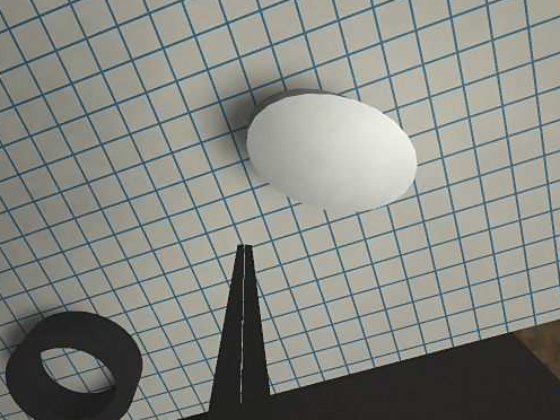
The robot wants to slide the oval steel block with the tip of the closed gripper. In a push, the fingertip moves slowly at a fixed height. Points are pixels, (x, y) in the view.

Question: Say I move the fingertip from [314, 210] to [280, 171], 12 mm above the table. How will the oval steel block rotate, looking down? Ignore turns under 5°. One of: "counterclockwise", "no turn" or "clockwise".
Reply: clockwise
